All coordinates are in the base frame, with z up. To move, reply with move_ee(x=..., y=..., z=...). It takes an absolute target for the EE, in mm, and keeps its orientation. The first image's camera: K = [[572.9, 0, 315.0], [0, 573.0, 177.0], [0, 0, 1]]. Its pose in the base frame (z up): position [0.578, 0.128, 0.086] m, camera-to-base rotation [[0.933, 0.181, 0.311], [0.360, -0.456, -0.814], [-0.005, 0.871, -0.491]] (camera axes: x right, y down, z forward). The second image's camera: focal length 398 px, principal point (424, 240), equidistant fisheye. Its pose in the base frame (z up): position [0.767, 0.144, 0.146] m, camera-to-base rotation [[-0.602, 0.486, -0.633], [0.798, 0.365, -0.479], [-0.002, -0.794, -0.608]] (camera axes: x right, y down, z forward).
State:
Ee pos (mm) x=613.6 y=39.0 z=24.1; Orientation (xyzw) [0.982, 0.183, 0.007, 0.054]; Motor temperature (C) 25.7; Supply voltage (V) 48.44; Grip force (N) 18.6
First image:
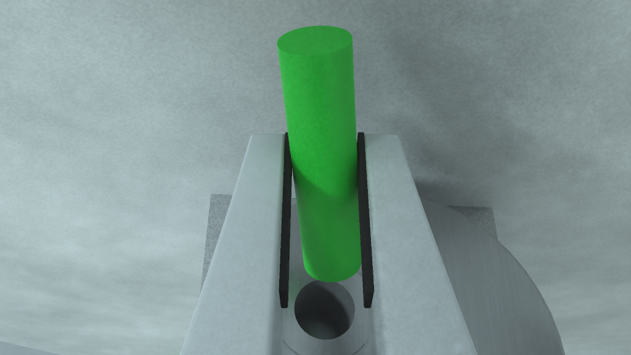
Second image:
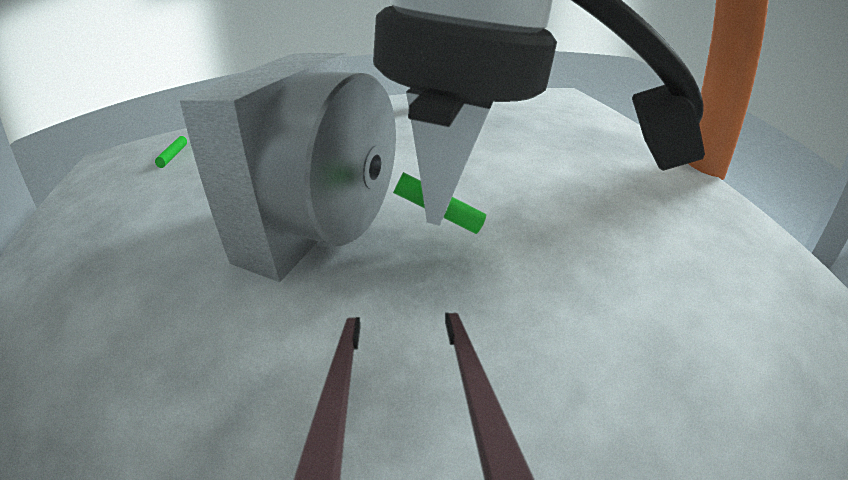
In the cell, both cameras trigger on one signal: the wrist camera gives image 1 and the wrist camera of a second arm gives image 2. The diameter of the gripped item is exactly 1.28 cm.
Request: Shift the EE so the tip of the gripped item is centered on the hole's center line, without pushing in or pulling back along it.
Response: move_ee(x=613.4, y=38.9, z=30.8)
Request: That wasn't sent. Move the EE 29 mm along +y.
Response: move_ee(x=613.6, y=68.0, z=24.1)
